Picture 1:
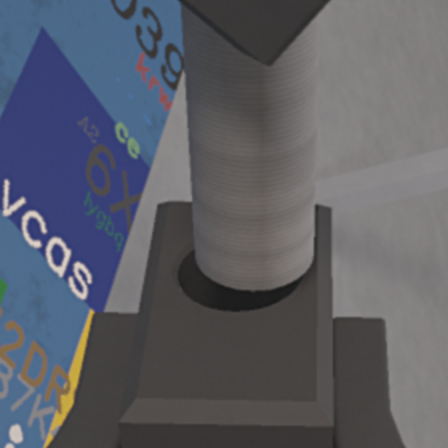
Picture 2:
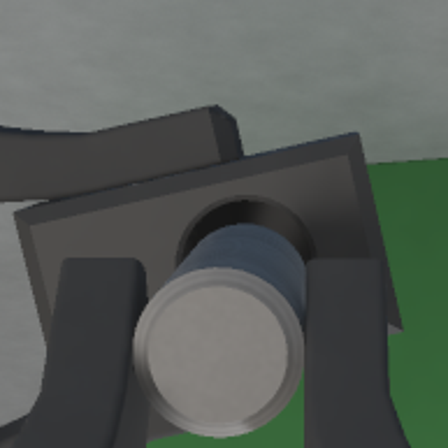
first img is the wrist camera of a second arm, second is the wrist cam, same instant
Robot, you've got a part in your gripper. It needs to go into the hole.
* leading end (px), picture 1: [254, 261]
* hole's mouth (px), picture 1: [237, 268]
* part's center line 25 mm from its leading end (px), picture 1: [251, 85]
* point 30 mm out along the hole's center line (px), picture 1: [231, 55]
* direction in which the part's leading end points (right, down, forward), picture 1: [-0.02, 0.74, 0.67]
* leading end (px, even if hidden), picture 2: [245, 286]
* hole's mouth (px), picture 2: [246, 265]
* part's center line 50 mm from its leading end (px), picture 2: [221, 347]
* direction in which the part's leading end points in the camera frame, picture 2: [-0.05, -0.11, 0.99]
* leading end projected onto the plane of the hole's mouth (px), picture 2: [246, 284]
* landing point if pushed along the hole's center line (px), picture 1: [254, 271]
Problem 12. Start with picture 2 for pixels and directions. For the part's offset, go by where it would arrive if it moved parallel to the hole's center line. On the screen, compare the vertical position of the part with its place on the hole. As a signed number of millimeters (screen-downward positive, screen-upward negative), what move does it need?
-2.2 mm
